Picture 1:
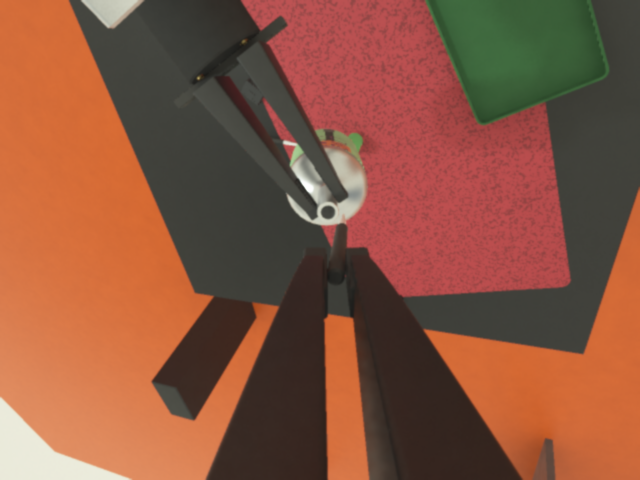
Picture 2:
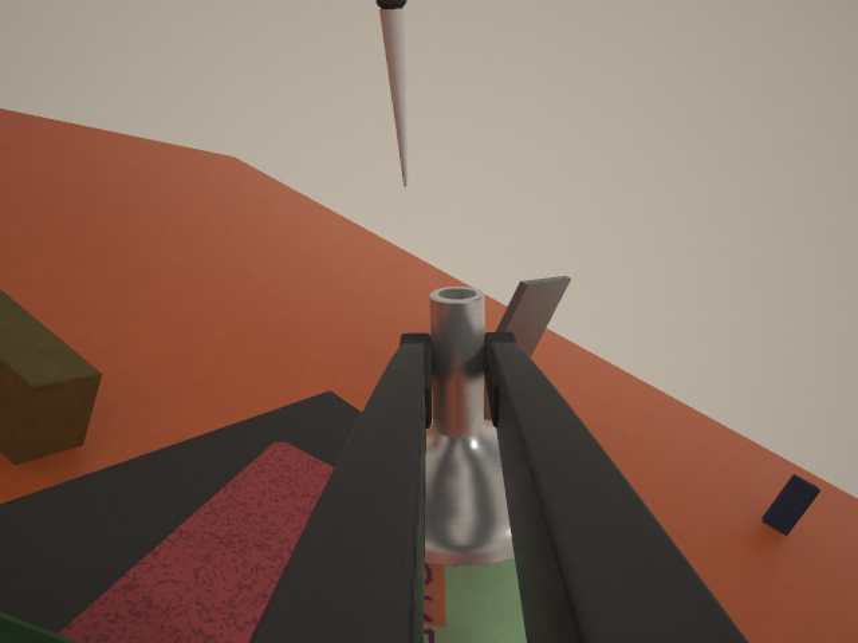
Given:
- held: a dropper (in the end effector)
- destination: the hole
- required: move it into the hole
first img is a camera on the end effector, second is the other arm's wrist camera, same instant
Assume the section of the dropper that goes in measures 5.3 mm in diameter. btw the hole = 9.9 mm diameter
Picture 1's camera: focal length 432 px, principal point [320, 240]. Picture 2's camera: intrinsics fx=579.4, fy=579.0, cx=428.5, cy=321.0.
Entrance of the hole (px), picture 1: [328, 212]
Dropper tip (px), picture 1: [343, 214]
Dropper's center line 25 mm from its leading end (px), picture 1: [342, 223]
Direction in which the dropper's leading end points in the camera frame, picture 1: [0.08, -0.24, 0.97]
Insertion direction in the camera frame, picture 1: [0.00, -0.41, 0.91]
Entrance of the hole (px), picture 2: [457, 293]
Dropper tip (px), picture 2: [406, 186]
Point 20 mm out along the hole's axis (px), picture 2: [456, 216]
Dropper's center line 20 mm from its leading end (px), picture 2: [399, 98]
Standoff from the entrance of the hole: 28 mm
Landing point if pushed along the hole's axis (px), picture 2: [410, 297]
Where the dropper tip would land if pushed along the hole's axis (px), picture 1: [341, 199]
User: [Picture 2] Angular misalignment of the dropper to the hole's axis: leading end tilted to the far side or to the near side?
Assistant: Far side
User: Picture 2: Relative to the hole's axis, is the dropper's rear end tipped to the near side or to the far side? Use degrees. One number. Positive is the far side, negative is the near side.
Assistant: -10
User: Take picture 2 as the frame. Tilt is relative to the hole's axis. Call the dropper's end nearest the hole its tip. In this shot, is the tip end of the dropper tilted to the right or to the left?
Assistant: It's tilted to the right.
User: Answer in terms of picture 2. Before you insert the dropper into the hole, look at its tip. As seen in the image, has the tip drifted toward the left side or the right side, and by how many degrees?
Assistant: The right side, 2 degrees
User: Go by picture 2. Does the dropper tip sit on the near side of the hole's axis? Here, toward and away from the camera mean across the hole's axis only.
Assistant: Yes
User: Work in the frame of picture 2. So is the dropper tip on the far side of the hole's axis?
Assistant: No
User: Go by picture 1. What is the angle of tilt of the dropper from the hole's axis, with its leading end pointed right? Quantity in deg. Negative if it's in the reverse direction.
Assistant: 3
